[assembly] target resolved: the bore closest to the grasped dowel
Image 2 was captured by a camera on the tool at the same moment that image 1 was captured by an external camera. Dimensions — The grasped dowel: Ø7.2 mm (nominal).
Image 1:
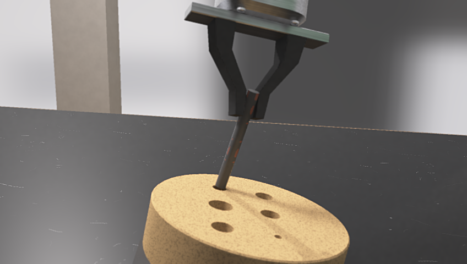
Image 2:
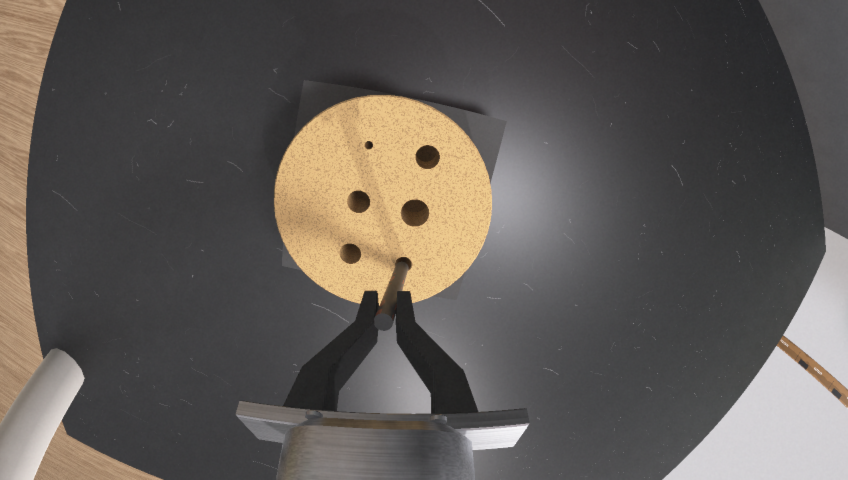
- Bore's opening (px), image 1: (219, 187)
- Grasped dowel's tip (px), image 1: (220, 185)
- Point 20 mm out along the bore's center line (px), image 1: (226, 158)
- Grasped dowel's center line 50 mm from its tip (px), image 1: (245, 116)
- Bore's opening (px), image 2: (403, 264)
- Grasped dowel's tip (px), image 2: (401, 268)
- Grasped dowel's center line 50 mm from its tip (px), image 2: (389, 304)
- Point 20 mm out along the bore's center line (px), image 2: (402, 281)
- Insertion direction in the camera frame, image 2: [-0.02, -0.36, 0.93]
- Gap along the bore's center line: 0.7 mm
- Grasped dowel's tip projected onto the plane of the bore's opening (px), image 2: (401, 267)
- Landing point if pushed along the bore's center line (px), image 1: (220, 186)
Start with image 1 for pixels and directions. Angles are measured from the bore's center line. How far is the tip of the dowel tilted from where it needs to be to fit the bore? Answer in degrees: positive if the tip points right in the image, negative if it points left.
-6°
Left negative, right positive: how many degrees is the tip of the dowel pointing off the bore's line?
-6°
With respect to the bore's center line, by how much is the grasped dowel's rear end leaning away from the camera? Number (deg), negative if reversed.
-6
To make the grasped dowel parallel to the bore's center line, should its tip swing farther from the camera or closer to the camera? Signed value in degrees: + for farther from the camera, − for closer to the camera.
-6
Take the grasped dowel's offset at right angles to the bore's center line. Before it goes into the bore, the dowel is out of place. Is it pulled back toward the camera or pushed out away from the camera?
Pushed out
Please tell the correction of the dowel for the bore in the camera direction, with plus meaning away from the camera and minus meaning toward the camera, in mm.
-2.1 mm
